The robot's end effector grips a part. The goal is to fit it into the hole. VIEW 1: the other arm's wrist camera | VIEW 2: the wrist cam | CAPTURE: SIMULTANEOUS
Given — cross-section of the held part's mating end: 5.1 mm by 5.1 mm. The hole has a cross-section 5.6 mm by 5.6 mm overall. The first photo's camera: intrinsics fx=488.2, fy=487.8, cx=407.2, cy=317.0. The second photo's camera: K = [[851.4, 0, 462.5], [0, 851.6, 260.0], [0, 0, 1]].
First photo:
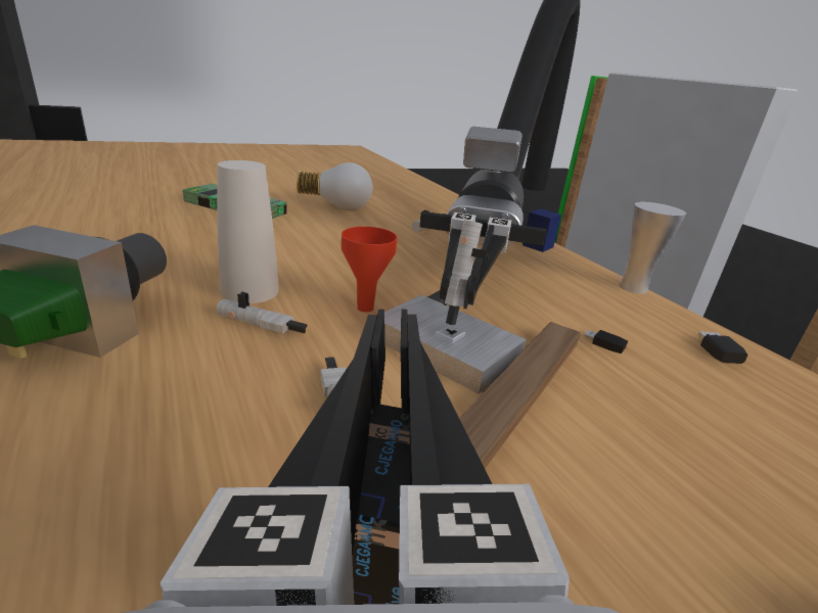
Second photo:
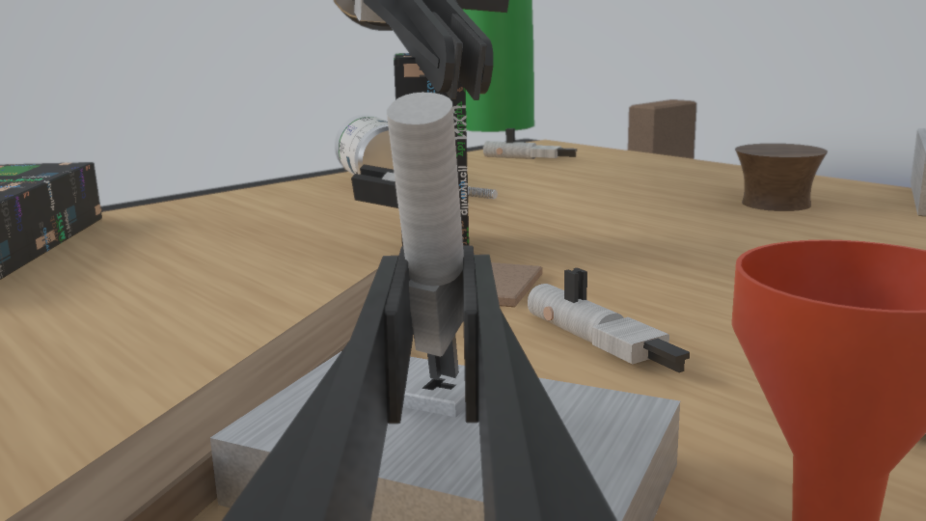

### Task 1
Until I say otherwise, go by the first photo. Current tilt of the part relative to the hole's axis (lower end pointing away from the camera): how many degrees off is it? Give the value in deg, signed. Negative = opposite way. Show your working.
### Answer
If it were straight, the part would be seen about 62° from end-on
It's seen about 83° from end-on
Its upper end leans 83 - 62 = 21° away from the camera, so its lower end points toward the camera
Answer: -21
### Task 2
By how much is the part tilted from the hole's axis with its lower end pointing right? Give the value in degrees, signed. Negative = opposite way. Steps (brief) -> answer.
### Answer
Lower end at (449, 324)
50 mm back along its center line: (468, 241)
If it were straight, that would be at (461, 244)
The difference has a component of 6.6 px right
At about 1.77 px/mm, that's 6.6 / 1.77 = 3.7 mm
Its upper end leans asin(3.7 / 50) = 4° that way, so its lower end points left
Answer: -4
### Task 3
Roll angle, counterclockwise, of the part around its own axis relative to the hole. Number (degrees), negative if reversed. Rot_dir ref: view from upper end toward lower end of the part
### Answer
1
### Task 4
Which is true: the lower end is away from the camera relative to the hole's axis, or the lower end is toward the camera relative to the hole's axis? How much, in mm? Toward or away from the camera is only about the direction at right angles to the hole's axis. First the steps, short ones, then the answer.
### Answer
The first photo: lower end at (449, 324), hole at (450, 331)
The second photo: lower end at (446, 373), hole at (440, 384)
Let g be the gap along the axis, d the offset away from the first photo's camera, and s the offset to the right in the first photo
s ≈ -1.1 mm
In the first photo it looks 4.2 mm out along the axis: 0.88 g + 0.48 d = 4.2
In the second photo it looks 2.4 mm out along the axis: 0.91 g - 0.42 d - 0.03 s = 2.4
Solving: g = 3.6 mm, d = 2.2 mm
Answer: away, 2.2 mm
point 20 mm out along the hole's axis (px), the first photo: (455, 301)
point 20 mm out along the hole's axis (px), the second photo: (437, 295)
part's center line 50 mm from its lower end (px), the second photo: (425, 167)
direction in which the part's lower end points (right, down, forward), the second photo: [0.06, 0.79, 0.61]
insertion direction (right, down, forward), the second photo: [0.02, 0.96, 0.28]
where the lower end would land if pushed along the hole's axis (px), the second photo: (446, 389)
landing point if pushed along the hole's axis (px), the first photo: (449, 329)
